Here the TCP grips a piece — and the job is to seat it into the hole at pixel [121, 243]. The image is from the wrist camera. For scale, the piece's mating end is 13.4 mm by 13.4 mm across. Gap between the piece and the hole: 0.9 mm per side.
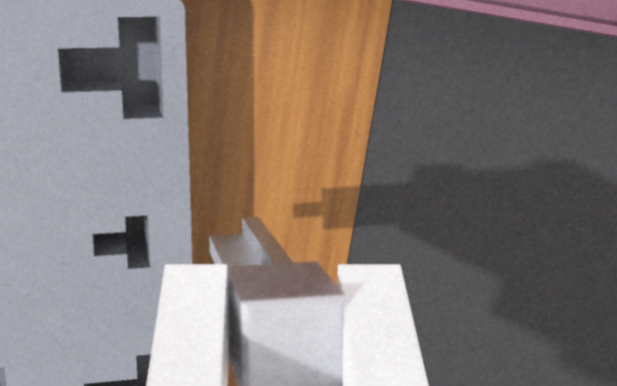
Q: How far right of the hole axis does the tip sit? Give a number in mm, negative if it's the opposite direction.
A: 29.4
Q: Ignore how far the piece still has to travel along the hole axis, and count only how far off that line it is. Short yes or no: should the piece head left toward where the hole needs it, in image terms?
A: Yes
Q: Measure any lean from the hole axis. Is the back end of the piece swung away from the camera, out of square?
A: No
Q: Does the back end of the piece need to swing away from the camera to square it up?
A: Yes
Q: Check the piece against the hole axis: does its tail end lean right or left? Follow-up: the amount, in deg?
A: 0°
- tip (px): (234, 242)
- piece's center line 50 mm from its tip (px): (266, 299)
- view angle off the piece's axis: 16°
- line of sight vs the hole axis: 18°
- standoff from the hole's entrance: 9.5 mm
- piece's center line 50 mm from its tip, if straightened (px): (272, 314)
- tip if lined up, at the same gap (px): (122, 254)
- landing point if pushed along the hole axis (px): (228, 231)
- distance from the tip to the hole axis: 30.1 mm
